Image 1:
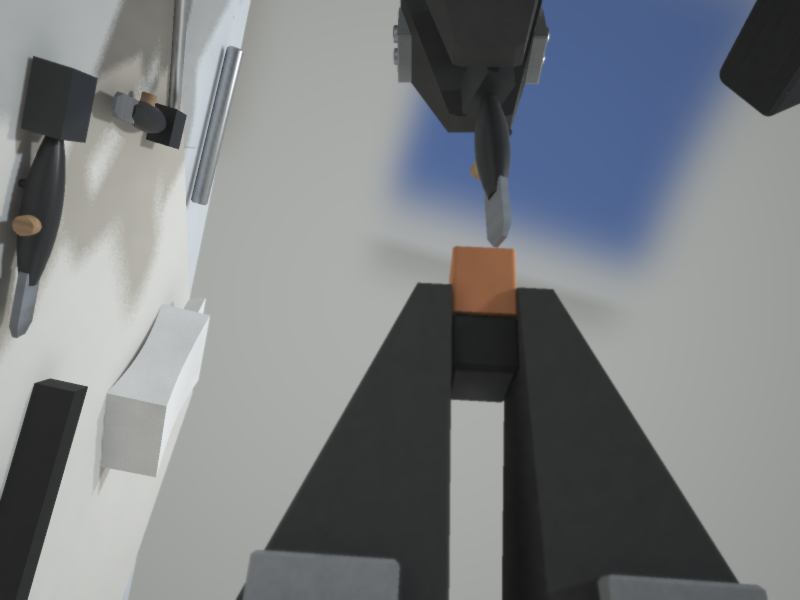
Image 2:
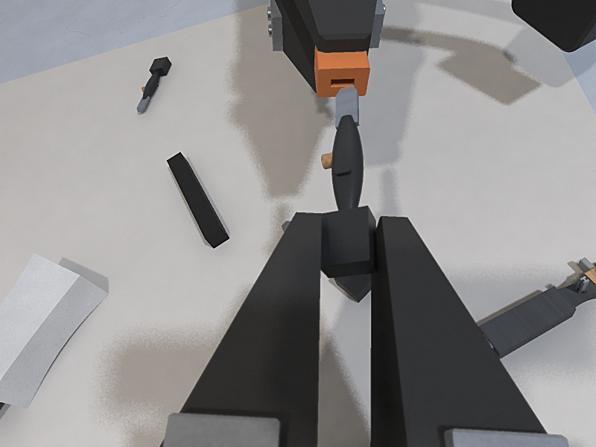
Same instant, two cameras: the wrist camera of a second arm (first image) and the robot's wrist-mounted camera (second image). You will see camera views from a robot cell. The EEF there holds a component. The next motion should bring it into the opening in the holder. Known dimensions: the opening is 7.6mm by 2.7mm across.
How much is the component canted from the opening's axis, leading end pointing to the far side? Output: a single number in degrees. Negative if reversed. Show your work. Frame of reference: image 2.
If it were straight, the component would be seen about 42° from end-on
It's seen about 43° from end-on
Its tail end leans 43 - 42 = 1° to the far side, so its leading end points to the near side
So: -1

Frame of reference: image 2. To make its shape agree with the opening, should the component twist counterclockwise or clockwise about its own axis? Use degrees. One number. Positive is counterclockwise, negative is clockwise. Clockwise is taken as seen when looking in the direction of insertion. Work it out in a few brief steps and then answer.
Across its leading end, its midline runs from [341, 89] to [352, 86]
Matched to the opening, that would run from [340, 87] to [353, 88]
So it's rolled about 24° counterclockwise
So: -24

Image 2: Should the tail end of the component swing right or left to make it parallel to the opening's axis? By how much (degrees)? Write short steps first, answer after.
Leading end at [347, 88]
50 mm back along its center line: [347, 232]
If it were straight, that would be at [368, 229]
The difference has a component of 21.2 px left
At about 4.08 px/mm, that's 21.2 / 4.08 = 5.2 mm
Its tail end leans asin(5.2 / 50) = 6° that way, so its leading end points right
So: 6° right

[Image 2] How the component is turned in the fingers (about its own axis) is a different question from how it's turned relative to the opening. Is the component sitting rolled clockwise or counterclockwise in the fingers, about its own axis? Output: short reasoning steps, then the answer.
Across its leading end, its midline runs from [341, 89] to [352, 86]
Square in the fingers, that would run from [340, 87] to [353, 88]
So it's rolled about 24° counterclockwise
So: Counterclockwise

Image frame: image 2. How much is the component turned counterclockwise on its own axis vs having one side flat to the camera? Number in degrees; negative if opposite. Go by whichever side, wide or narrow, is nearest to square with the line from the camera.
18

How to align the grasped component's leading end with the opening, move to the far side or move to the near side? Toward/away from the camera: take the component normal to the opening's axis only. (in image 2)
Far side

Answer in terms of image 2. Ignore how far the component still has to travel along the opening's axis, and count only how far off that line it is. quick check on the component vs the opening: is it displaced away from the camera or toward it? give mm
toward the camera, 3.9 mm
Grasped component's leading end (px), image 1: [500, 241]
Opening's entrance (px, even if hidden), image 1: [479, 270]
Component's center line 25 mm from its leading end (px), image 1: [493, 156]
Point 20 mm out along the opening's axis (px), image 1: [479, 190]
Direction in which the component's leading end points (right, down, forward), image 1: [-0.04, 0.82, -0.57]
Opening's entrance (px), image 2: [342, 82]
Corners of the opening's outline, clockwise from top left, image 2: [331, 80], [354, 79], [353, 85], [330, 86]
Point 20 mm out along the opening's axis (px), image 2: [349, 129]
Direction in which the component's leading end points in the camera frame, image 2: [0.05, -0.87, 0.49]
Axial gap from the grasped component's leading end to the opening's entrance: 7.0 mm
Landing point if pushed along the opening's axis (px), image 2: [344, 72]
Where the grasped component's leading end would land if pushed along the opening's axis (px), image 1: [500, 271]
